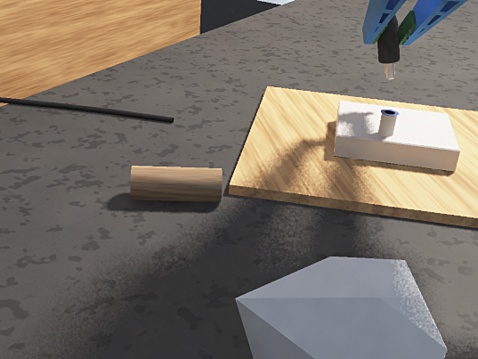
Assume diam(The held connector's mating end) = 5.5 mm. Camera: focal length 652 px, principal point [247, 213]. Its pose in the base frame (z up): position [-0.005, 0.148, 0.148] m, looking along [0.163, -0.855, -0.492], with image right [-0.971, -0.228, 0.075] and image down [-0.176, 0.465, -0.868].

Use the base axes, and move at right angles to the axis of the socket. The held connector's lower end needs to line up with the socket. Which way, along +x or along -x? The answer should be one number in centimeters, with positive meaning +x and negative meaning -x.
-0.24
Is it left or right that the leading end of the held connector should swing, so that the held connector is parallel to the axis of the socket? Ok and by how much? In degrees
left, 13 degrees
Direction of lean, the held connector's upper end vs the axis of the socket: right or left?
left
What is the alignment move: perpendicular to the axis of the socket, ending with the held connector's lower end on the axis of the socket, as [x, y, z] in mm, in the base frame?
[-2.4, 38.6, 0.0]
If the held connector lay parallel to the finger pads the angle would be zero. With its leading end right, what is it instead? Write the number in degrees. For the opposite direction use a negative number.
14
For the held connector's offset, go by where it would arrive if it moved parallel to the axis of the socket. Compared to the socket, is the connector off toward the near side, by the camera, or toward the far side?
Toward the far side, 38.6 mm.
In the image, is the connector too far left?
Yes
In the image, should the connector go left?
No
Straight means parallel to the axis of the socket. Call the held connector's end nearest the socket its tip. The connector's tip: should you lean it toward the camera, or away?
toward
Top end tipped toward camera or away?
toward
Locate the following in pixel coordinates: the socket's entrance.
[389, 112]
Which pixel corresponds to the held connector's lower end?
[390, 78]
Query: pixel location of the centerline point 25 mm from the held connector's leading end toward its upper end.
[387, 35]
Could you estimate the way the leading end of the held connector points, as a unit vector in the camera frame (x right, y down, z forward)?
[0.17, 0.84, 0.51]
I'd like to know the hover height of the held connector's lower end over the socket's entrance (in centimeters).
0.68 cm
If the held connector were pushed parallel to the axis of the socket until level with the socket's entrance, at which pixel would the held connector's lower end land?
[388, 89]
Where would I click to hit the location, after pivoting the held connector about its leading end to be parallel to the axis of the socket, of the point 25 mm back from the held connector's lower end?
[398, 34]
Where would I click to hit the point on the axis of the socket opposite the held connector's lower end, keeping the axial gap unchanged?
[392, 100]
